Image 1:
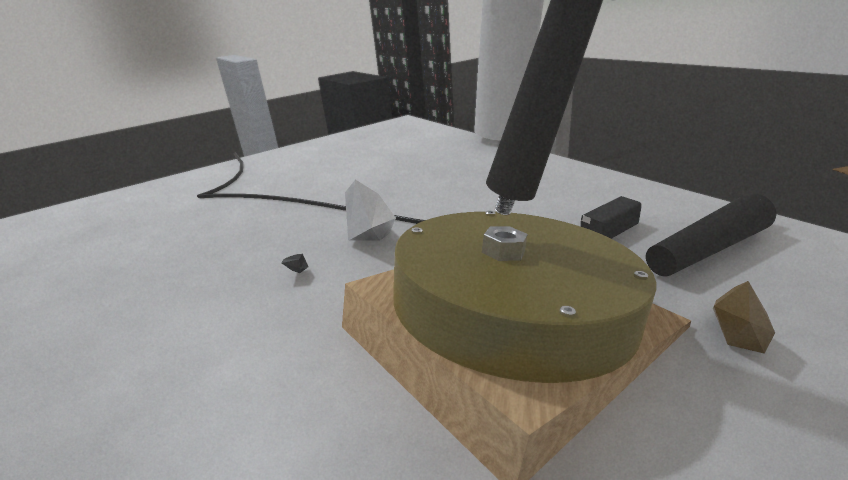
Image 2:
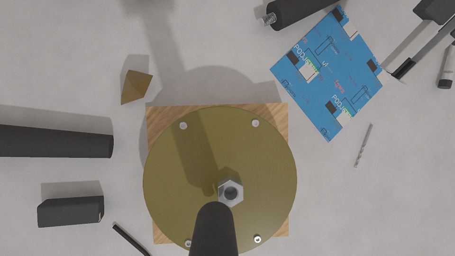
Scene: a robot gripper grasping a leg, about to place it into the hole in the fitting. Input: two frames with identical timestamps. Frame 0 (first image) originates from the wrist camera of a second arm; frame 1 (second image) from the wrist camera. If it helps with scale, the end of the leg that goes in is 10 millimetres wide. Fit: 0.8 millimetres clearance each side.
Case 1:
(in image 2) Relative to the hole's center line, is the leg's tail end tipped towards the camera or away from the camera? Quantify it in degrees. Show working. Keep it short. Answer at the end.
Tip at (215, 216)
50 mm back along its center line: (214, 233)
If it were straight, that would be at (216, 251)
The difference has a component of 17.4 px towards the camera
At about 1.5 px/mm, that's 17.4 / 1.5 = 11.6 mm
Its tail end leans asin(11.6 / 50) = 13° that way, so its tip points away from the camera
So: 13 degrees towards
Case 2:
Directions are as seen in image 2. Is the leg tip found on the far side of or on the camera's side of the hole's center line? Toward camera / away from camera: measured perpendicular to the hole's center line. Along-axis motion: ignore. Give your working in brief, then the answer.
Image 2: tip at (215, 216), hole at (230, 194)
Image 1: tip at (502, 211), hole at (505, 233)
Let g be the gap along the axis, d the offset away from image 2's camera, and s the offset to the right in image 2
s ≈ -15.3 mm
In image 2 it looks 14.6 mm out along the axis: 0.35 g + 0.93 d + 0.09 s = 14.6
In image 1 it looks 12.7 mm out along the axis: 0.93 g + 0.21 d - 0.3 s = 12.7
Solving: g = 5.3 mm, d = 15.2 mm
So: Far side
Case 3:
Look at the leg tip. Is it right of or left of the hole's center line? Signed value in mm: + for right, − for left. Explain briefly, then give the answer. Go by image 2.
Tip at (215, 216), hole at (230, 194)
Gap along the axis ≈ 5.4 mm
Pushed straight in, it lands at (214, 213)
Its miss has a component of 18.0 px left
Scale that way ≈ 1.18 px/mm
Offset = 18.0 / 1.18 = 15.3 mm
So: -15.3
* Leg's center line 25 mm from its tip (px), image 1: (516, 172)
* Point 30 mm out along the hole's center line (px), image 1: (513, 180)
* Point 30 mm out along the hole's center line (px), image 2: (234, 208)
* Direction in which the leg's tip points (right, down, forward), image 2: [-0.04, 0.14, 0.99]
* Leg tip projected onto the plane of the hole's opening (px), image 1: (501, 219)
